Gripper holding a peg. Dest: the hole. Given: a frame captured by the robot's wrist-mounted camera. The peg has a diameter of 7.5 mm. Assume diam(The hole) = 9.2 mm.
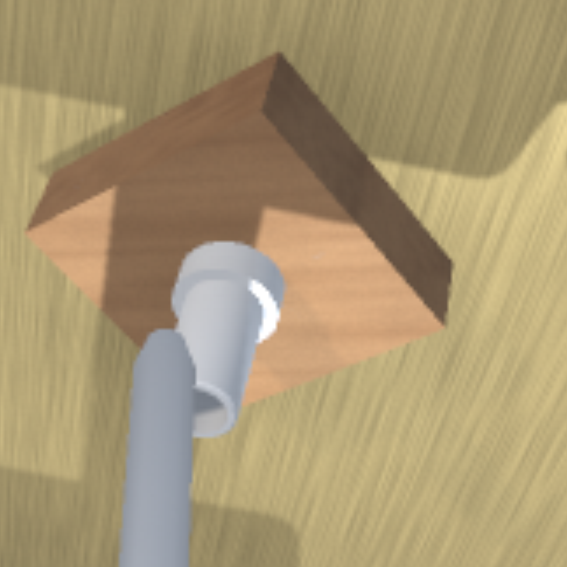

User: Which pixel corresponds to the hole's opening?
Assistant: [194, 411]

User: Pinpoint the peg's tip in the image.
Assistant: [166, 341]

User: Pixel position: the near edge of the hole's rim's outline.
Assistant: [201, 390]

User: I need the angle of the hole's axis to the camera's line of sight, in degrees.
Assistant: 50

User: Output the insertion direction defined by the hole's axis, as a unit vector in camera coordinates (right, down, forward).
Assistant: [0.18, -0.60, 0.78]

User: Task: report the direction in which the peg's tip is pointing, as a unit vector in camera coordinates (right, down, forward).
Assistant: [-0.01, -0.62, 0.78]

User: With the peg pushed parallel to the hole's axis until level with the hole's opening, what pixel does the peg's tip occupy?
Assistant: [178, 305]

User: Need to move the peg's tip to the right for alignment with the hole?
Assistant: yes

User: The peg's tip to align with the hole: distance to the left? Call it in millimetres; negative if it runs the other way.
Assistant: -6

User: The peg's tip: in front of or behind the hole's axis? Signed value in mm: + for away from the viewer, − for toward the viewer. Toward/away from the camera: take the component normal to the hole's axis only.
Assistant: -19

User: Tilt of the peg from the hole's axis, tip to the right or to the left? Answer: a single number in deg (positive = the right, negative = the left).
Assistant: -11

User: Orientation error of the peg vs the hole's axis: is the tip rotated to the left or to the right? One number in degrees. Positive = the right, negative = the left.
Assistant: -11
